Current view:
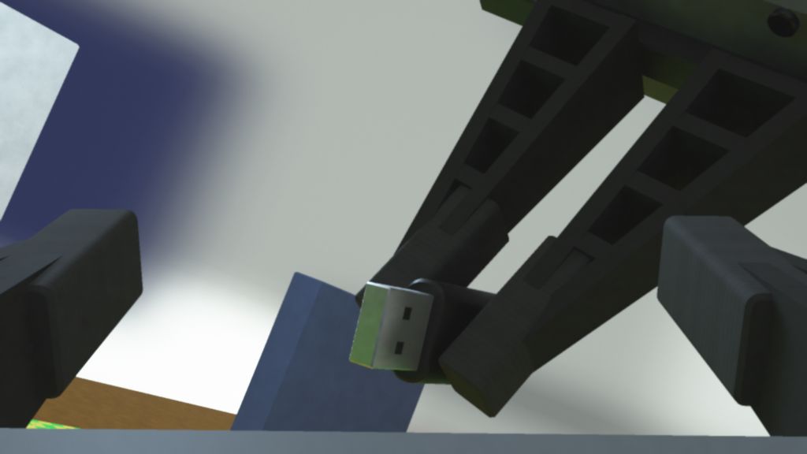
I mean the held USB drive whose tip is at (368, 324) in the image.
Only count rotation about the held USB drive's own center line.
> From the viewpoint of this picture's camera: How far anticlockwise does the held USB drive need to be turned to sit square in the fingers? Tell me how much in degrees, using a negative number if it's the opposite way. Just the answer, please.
-17
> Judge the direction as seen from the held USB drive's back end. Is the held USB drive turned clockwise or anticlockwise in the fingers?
clockwise
